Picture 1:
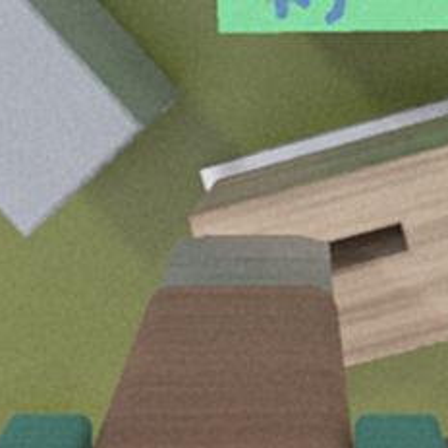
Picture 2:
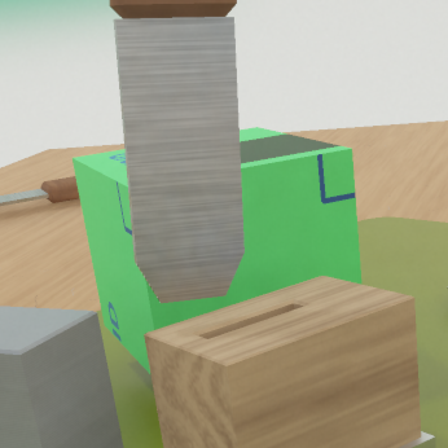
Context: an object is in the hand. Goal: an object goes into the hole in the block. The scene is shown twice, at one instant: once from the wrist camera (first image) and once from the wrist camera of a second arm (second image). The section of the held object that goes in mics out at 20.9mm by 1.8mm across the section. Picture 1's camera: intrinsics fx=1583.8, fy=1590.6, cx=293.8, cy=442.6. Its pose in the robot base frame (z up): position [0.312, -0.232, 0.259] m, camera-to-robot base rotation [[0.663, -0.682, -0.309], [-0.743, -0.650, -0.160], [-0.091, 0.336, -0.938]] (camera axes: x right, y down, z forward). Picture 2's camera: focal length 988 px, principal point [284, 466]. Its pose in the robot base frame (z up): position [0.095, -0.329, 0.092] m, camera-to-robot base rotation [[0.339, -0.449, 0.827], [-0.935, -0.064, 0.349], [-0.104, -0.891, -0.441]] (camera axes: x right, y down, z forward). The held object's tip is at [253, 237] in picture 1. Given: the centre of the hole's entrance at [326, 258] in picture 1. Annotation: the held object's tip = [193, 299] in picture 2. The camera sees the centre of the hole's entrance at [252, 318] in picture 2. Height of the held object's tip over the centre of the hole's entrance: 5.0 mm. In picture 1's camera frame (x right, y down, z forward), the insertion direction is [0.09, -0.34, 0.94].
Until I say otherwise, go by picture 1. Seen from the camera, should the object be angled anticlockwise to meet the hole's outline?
Yes
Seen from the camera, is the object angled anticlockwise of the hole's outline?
No
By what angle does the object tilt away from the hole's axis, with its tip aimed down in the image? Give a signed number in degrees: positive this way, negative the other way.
1
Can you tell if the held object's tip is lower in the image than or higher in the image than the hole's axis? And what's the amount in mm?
higher, 4 mm
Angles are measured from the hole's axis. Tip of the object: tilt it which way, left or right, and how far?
5° to the right
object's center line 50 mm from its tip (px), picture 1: [242, 324]
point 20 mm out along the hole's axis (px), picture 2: [239, 213]
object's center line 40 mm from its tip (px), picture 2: [178, 72]
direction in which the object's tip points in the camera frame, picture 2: [0.03, 0.92, 0.39]
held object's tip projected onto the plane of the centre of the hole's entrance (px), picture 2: [196, 324]
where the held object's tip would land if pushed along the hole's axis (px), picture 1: [257, 230]
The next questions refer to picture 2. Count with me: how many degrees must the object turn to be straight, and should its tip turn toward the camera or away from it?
3 degrees, away from the camera.
